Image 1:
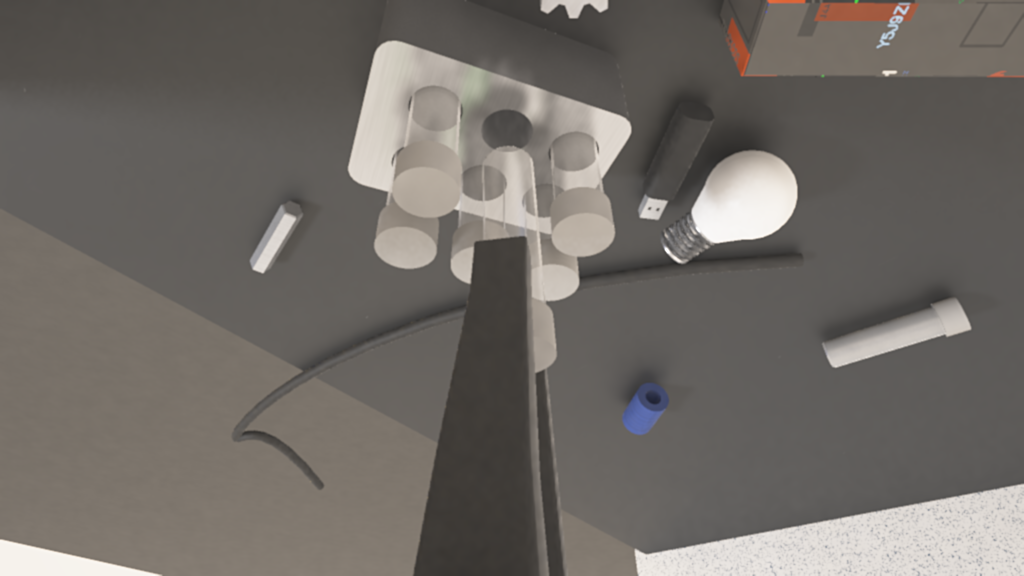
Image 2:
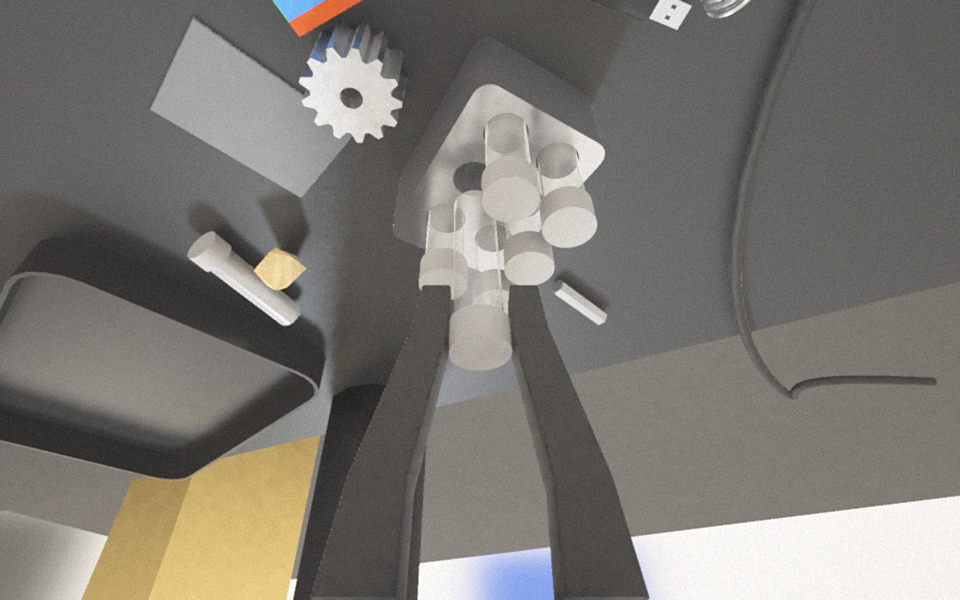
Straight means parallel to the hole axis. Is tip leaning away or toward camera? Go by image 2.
away

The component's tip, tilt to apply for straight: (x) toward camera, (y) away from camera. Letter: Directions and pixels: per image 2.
x
